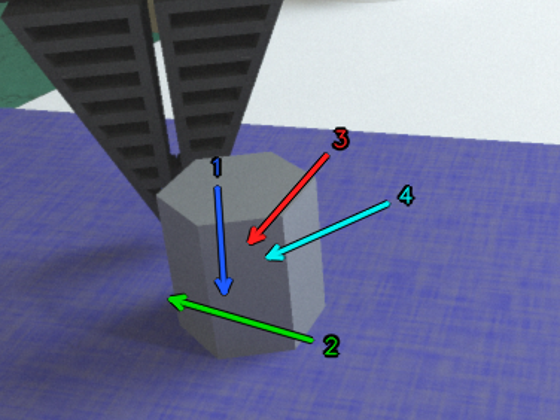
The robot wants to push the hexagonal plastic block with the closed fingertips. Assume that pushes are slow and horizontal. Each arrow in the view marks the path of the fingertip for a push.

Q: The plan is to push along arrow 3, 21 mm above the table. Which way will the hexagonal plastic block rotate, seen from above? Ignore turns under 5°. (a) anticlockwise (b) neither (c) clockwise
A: b
